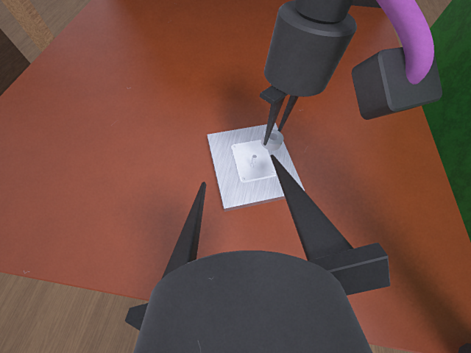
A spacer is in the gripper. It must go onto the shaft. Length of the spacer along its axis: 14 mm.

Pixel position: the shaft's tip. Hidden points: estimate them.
(254, 156)
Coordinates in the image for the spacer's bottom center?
(270, 142)
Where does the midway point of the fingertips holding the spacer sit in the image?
(271, 139)
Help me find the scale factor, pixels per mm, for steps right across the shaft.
0.6
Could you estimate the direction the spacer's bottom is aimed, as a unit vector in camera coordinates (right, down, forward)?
[-0.09, 0.54, 0.83]
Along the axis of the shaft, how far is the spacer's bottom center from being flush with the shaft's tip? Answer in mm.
Unclear at this size: about 0 to 34 mm. A closer look would help.
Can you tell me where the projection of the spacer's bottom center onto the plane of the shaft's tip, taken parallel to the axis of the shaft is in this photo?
(269, 146)
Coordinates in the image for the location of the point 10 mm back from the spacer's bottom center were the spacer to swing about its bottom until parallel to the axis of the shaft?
(272, 138)
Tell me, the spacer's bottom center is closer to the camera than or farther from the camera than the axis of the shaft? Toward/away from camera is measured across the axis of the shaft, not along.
Farther
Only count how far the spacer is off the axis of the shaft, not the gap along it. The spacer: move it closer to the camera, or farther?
Closer
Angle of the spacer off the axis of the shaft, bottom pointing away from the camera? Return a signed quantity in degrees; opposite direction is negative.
-6.5
